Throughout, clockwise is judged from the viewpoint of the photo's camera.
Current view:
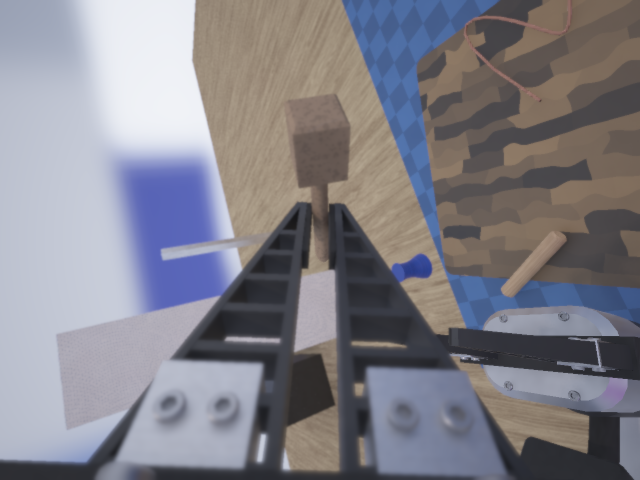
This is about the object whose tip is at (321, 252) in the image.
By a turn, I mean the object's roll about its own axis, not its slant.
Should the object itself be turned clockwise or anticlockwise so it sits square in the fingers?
clockwise
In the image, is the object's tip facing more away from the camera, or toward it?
away
